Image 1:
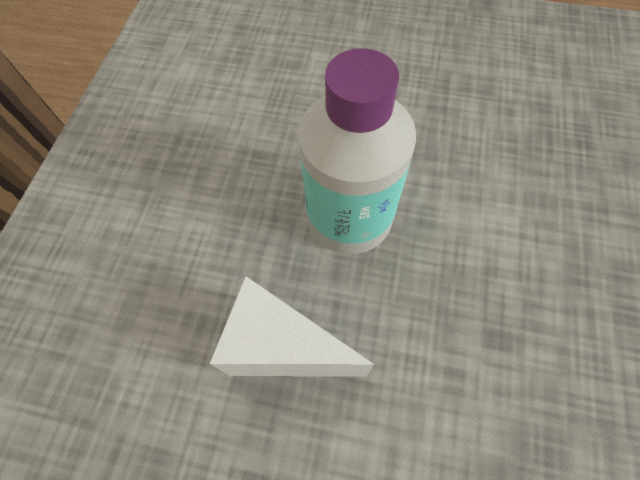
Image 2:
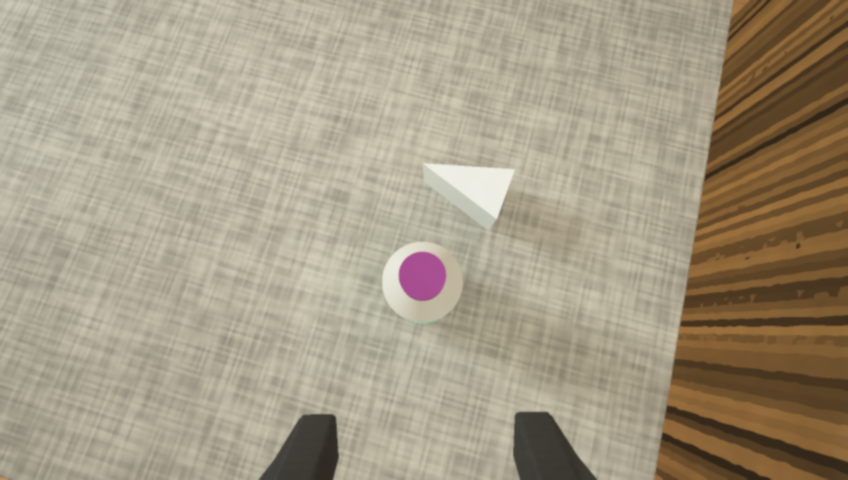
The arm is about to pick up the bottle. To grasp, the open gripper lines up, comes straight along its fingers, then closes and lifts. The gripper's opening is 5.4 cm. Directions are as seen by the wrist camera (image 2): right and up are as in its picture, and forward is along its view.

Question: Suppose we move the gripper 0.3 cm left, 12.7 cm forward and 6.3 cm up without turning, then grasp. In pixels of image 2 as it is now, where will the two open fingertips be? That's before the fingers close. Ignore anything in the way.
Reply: (374, 236) and (464, 235)

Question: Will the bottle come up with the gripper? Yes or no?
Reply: No
